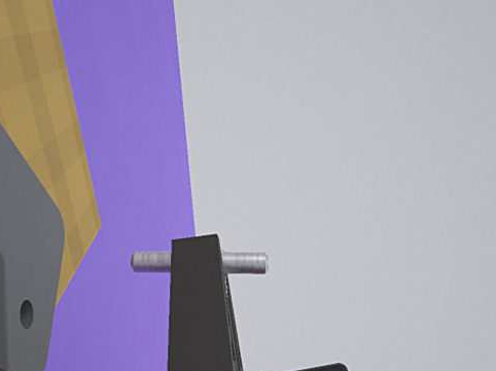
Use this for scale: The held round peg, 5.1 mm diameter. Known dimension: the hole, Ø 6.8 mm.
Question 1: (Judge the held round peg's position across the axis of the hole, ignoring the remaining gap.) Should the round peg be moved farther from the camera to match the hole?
No

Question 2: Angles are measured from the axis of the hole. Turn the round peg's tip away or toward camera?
away

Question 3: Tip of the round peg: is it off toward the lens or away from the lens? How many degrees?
Toward the lens, 2°

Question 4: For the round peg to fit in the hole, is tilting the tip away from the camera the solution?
Yes

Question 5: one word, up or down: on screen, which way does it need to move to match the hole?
down

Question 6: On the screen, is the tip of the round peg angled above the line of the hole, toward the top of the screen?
Yes

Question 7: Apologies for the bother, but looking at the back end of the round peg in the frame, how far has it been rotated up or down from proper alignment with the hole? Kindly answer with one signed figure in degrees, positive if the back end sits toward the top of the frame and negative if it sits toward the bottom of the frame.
-4°

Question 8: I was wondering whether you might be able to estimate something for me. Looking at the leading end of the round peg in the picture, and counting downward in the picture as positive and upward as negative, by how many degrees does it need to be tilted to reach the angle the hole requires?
+4°
